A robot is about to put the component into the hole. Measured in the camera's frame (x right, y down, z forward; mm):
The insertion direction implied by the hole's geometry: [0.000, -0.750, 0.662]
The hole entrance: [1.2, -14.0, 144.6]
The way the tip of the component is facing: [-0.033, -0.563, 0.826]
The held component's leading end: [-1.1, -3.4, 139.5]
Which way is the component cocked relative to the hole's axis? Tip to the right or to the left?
left

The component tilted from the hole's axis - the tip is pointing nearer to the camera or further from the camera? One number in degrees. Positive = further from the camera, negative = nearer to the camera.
14.3

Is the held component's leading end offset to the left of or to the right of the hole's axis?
left

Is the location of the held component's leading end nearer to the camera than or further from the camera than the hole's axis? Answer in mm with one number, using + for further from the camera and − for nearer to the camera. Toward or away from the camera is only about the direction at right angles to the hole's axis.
3
